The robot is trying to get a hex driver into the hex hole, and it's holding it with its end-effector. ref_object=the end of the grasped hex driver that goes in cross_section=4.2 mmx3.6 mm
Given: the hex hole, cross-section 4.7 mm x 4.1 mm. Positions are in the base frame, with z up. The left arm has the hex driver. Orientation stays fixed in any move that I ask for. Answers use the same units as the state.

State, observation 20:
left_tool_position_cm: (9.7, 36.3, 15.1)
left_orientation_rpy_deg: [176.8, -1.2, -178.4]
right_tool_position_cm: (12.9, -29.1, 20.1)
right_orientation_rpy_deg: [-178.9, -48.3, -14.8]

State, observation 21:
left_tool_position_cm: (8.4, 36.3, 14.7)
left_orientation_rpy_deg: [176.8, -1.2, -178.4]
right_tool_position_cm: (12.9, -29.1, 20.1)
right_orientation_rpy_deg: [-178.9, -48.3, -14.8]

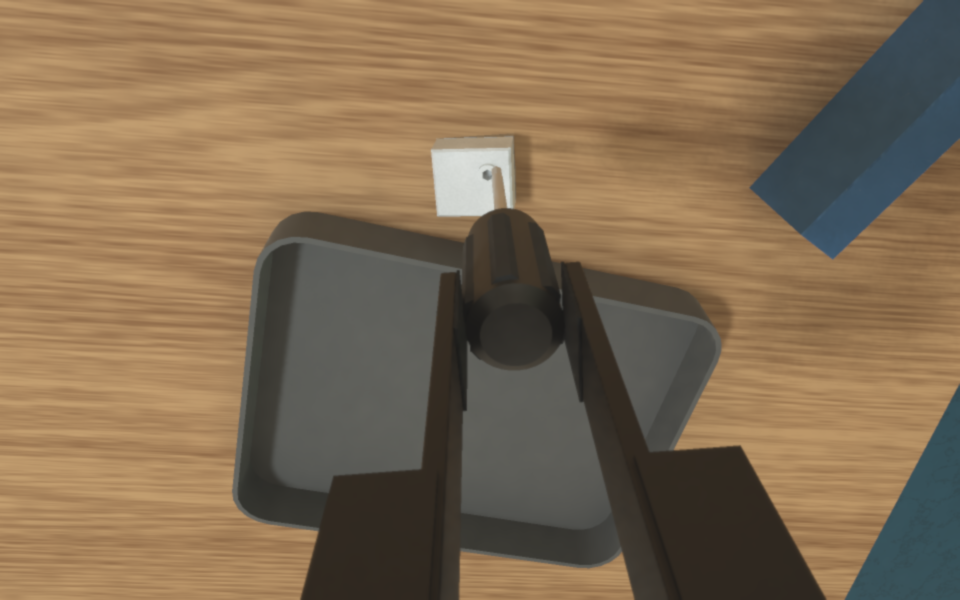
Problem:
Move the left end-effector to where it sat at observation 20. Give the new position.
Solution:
(9.7, 36.3, 15.1)
